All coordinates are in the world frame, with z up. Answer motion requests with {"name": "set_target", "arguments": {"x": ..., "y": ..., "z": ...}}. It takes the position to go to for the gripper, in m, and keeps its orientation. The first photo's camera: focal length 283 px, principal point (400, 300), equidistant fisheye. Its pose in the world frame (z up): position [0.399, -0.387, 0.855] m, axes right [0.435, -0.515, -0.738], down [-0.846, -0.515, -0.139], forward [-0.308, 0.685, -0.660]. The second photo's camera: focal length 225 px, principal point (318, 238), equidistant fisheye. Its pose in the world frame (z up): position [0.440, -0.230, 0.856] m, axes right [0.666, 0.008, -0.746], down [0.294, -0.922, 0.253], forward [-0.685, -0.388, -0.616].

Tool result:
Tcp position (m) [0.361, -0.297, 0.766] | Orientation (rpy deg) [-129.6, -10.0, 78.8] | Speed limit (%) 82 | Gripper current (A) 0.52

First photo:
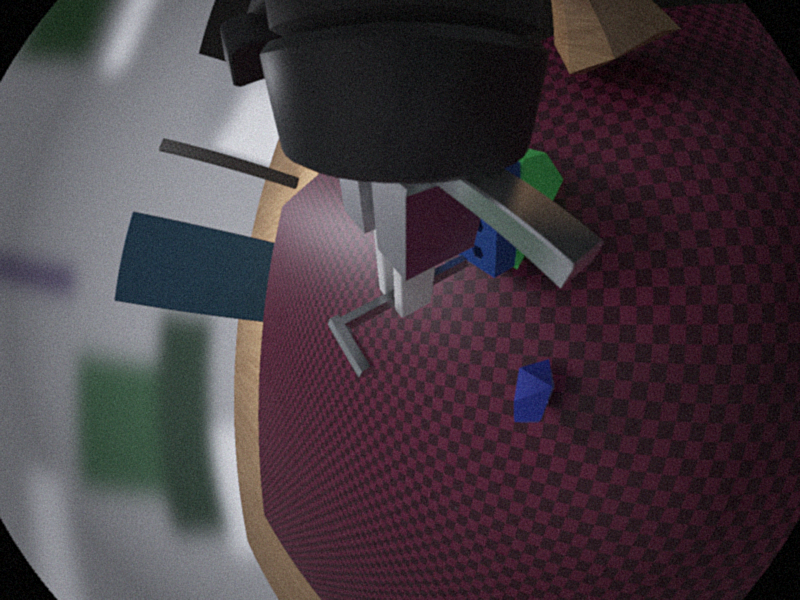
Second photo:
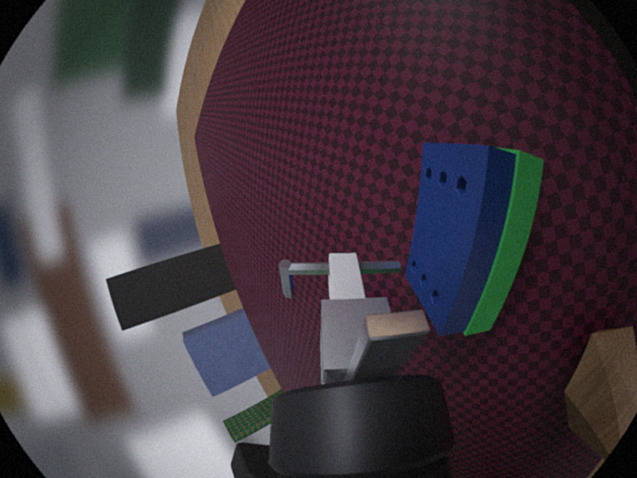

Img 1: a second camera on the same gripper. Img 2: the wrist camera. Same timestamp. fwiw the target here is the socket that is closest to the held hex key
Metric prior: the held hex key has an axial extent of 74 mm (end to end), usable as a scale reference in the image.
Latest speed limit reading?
82%
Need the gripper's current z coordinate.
0.766
